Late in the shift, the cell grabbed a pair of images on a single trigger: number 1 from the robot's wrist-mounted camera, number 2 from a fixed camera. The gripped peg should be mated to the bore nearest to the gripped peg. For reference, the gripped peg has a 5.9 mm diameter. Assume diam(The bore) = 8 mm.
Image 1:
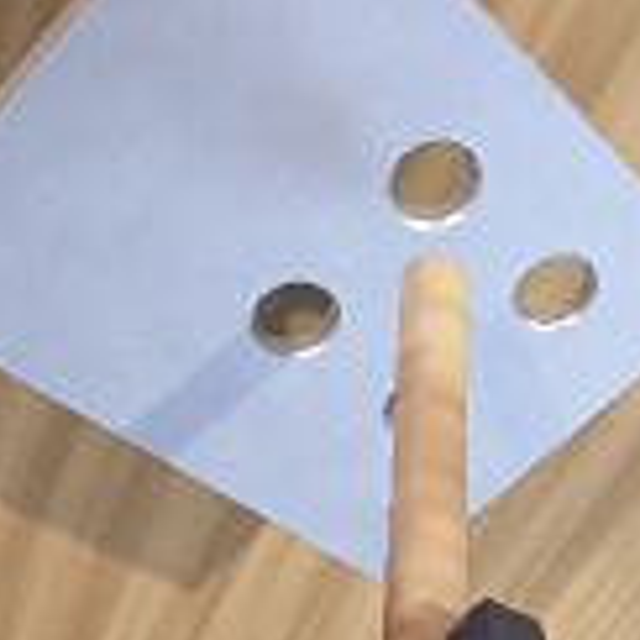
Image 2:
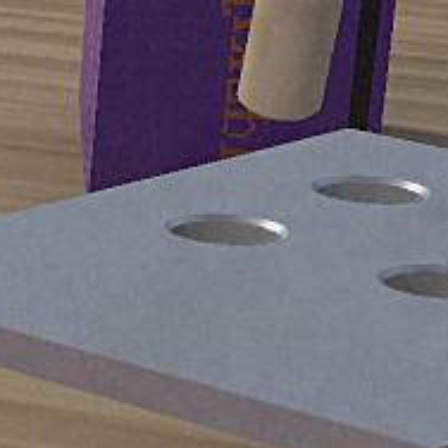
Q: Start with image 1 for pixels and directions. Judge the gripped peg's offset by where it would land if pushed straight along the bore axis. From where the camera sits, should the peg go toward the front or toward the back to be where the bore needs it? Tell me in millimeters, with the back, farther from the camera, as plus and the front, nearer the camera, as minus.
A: -1.3 mm
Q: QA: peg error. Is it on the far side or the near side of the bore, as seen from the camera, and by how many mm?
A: Far side, 1.3 mm
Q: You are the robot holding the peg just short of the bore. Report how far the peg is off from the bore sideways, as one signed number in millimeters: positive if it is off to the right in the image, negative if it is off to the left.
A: -3.1 mm
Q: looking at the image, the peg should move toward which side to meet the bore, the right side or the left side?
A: the right side
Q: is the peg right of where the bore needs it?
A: no
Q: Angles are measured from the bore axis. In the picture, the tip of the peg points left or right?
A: right
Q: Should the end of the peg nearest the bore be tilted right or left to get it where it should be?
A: left
